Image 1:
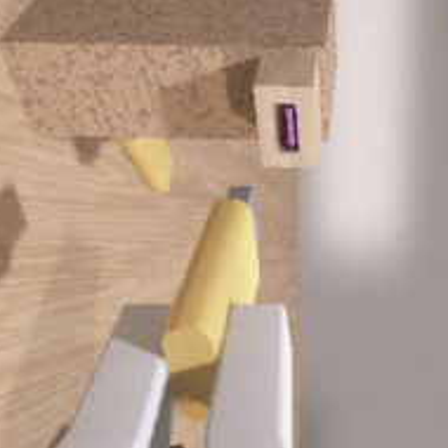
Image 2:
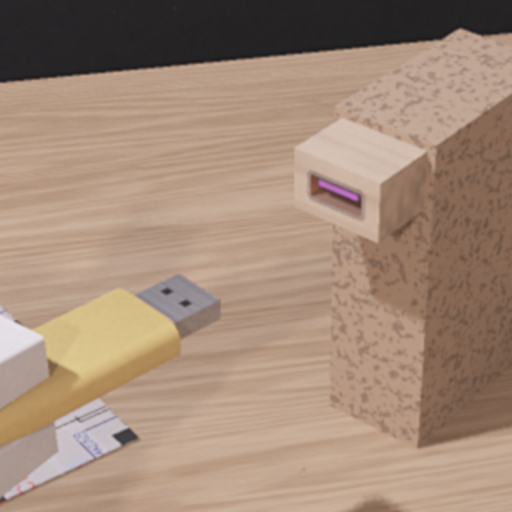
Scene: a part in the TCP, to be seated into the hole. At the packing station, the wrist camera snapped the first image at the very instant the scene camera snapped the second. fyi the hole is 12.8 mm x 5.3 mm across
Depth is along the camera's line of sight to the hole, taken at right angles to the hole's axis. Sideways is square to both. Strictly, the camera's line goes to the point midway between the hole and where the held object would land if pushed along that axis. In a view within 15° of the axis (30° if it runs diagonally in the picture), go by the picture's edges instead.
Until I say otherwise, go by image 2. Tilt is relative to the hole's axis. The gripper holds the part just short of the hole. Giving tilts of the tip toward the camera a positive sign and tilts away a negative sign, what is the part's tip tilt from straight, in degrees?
+6°

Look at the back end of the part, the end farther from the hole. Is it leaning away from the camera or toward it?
Away

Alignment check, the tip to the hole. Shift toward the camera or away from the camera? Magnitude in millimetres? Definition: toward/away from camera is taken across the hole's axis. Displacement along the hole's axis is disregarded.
toward, 5.2 mm

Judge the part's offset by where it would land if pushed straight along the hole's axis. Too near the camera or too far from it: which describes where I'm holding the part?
Too far from it.

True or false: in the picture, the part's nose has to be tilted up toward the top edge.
True

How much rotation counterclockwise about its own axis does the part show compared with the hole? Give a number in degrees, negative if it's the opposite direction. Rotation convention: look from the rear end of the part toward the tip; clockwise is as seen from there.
1
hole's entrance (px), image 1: [286, 128]
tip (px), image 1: [245, 213]
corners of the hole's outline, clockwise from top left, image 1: [273, 103], [295, 103], [299, 152], [278, 151]
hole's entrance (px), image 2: [335, 195]
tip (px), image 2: [200, 295]
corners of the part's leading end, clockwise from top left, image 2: [179, 272], [221, 298], [222, 319], [180, 292]
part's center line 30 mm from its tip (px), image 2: [68, 362]
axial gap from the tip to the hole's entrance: 37.6 mm
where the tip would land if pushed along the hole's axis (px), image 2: [324, 210]
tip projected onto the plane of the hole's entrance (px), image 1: [266, 117]

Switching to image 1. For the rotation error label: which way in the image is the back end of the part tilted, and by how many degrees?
Left, 2°

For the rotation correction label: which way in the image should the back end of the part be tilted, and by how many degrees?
Right, 2°
